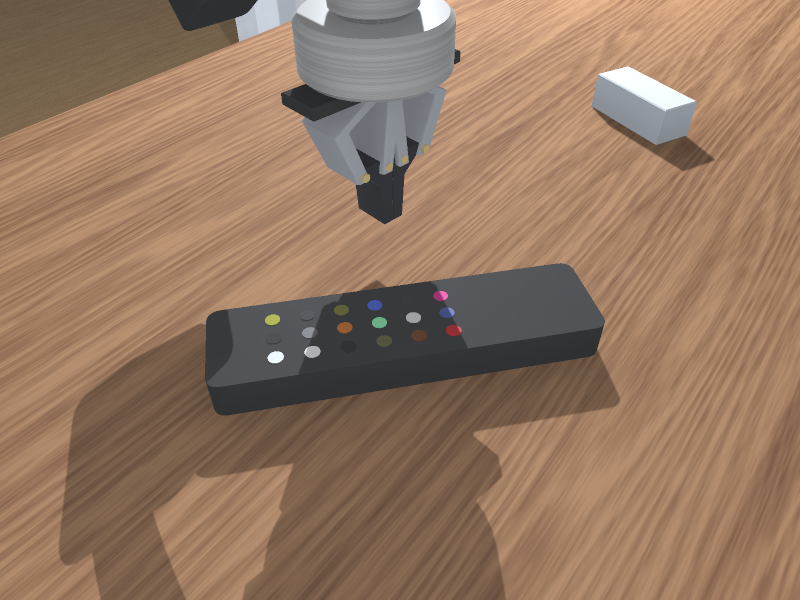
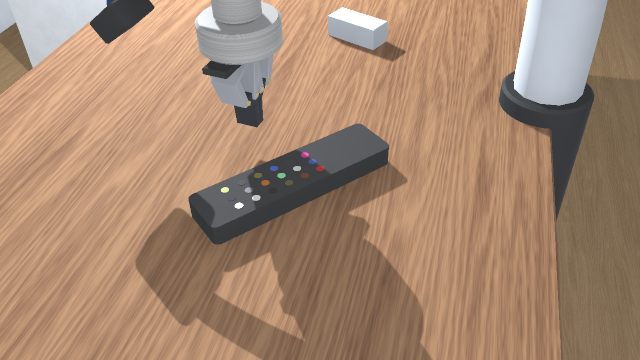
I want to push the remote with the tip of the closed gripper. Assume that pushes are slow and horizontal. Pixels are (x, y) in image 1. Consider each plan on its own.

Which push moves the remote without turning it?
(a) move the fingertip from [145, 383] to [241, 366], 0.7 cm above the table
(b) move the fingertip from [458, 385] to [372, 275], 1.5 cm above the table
(a)

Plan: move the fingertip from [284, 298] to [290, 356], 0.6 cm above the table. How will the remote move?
It slides, and turns counterclockwise by about 20° (seen from above).

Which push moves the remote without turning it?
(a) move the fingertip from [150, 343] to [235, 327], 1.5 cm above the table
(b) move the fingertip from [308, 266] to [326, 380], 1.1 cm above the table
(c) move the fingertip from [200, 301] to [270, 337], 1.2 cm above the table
(a)

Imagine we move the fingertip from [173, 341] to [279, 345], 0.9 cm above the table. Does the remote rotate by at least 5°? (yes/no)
no

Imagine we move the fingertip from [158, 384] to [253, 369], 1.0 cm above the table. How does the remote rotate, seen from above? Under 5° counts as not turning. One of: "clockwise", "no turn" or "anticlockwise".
no turn

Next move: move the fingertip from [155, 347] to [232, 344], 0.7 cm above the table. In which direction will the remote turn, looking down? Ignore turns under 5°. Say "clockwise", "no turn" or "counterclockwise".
no turn
